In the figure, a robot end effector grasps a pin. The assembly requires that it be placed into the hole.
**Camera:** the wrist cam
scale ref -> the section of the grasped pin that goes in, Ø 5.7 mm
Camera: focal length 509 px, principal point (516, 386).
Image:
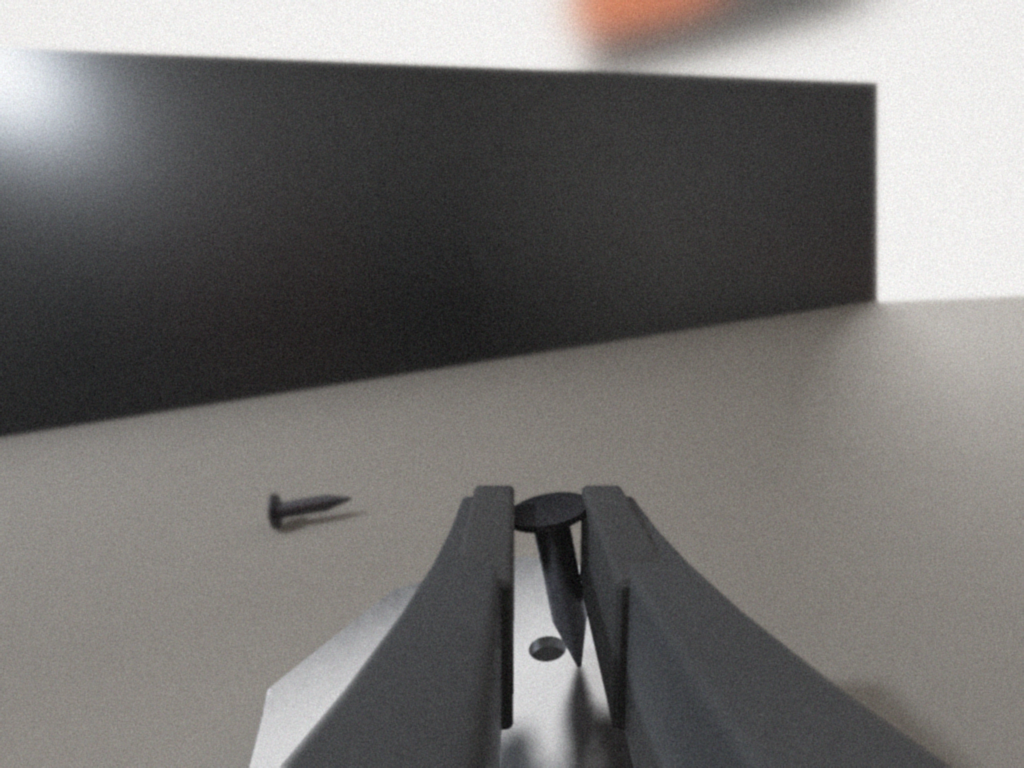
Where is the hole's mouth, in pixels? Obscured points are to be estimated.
(547, 648)
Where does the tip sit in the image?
(579, 665)
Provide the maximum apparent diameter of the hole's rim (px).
38
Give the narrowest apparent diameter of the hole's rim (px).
26
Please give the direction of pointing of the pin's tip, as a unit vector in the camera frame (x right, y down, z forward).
[0.20, 0.97, 0.13]
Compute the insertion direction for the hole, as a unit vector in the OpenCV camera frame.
[0.12, 0.98, 0.16]
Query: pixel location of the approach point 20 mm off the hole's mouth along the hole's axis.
(534, 537)
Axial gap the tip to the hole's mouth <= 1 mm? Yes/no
yes
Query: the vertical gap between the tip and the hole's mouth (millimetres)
0.2
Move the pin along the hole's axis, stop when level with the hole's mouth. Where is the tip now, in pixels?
(579, 666)
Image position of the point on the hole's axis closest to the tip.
(547, 647)
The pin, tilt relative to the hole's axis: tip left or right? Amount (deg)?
5 degrees right
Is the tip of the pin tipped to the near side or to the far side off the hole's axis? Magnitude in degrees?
1 degree to the near side
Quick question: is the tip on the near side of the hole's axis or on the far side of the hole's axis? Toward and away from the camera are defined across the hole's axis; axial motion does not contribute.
near side
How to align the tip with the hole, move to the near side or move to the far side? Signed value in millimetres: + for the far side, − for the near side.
4.9
